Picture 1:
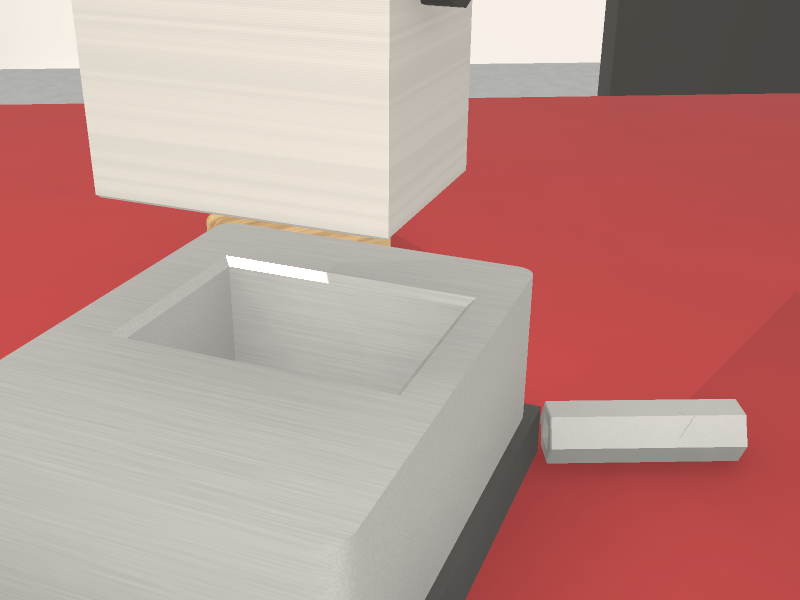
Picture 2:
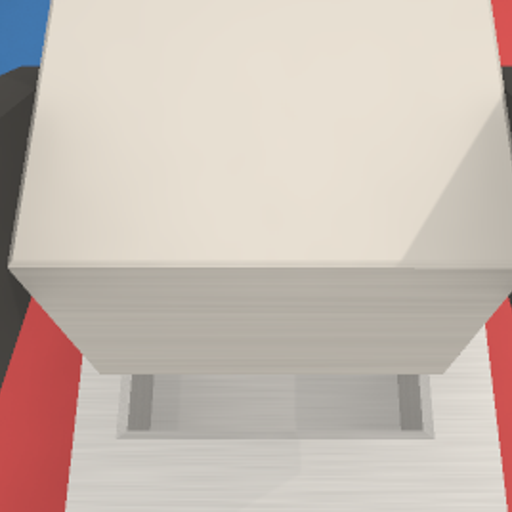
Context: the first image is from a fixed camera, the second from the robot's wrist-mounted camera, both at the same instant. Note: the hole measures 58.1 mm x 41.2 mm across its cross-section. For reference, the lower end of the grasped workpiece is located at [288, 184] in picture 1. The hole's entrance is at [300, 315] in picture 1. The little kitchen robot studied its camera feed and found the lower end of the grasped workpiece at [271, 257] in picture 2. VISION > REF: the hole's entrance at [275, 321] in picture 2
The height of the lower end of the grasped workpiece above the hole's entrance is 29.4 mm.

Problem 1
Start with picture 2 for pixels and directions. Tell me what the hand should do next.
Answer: Shift the grasped workpiece 0.6 mm to the right and 4.2 mm toward the bottom of the picture. Then slide it straight in.
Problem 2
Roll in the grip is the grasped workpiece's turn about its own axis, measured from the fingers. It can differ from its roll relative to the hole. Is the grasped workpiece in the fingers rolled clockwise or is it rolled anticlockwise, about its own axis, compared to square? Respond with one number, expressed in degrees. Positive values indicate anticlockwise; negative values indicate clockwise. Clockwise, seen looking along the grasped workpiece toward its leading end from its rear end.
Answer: 0
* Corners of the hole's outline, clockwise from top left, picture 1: [122, 332], [228, 259], [466, 299], [394, 388]
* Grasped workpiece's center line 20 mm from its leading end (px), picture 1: [284, 79]
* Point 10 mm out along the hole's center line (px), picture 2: [275, 309]
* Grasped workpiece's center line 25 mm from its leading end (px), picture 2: [271, 206]
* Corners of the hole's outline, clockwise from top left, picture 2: [142, 226], [408, 226], [424, 429], [125, 429]
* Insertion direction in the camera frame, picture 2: [0.00, 0.52, 0.86]
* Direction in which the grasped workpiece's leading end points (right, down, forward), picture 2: [0.00, 0.51, 0.86]
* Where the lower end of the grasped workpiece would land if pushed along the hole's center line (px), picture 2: [272, 301]
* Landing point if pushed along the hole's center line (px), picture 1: [293, 324]
